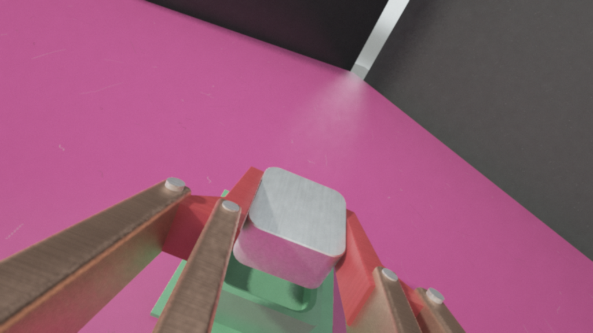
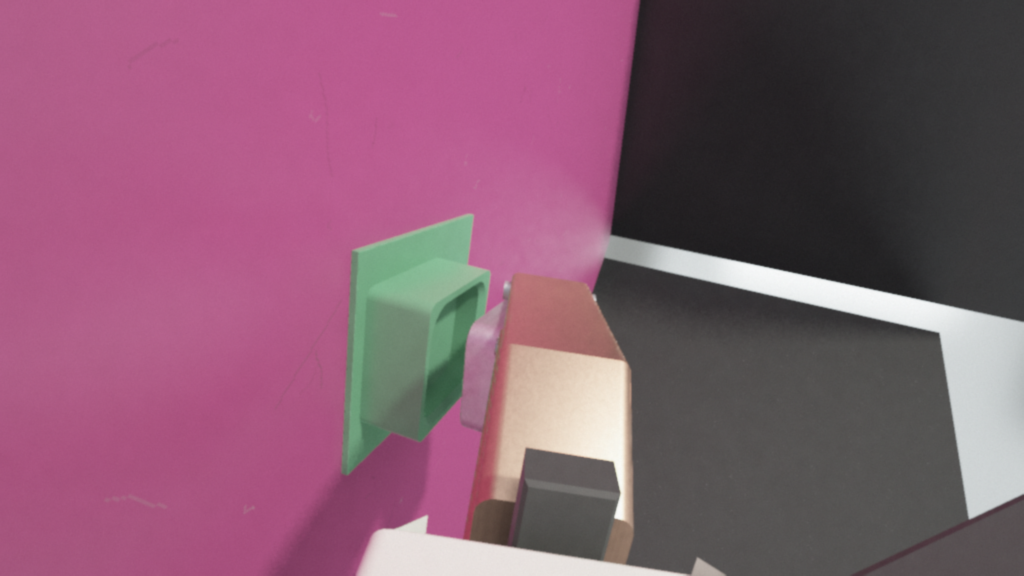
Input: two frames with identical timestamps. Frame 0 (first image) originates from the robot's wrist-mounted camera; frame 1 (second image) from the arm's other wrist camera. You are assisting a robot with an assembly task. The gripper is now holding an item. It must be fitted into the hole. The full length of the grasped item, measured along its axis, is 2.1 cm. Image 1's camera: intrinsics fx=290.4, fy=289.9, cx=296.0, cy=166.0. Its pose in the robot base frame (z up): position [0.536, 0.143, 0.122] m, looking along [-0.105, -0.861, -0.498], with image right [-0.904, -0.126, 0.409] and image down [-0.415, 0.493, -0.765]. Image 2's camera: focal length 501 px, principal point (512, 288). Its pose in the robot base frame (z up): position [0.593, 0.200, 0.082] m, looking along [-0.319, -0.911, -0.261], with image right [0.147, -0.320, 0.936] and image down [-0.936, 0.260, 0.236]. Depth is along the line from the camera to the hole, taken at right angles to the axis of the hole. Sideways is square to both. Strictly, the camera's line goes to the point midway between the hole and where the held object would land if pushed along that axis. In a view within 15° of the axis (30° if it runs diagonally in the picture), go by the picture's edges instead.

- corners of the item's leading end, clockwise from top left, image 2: (467, 327), (511, 295), (502, 383), (458, 431)
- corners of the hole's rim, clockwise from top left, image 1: (245, 210), (317, 241), (310, 313), (216, 275)
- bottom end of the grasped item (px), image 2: (486, 359)
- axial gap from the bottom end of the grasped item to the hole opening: 11 mm
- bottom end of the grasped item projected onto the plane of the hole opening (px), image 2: (457, 350)
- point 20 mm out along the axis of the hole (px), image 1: (292, 225)
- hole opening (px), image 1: (274, 255)
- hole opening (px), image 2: (457, 350)
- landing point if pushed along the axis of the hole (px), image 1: (274, 256)
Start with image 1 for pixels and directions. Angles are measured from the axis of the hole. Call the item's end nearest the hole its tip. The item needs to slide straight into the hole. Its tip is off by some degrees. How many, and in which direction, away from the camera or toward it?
3 degrees, away from the camera.
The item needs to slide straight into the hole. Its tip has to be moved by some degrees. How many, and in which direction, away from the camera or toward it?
3 degrees, toward the camera.
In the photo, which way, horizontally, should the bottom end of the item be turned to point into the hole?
Left
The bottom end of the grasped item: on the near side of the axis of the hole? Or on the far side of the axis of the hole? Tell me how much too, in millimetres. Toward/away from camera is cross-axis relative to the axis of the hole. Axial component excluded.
0 mm
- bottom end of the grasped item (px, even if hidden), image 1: (284, 239)
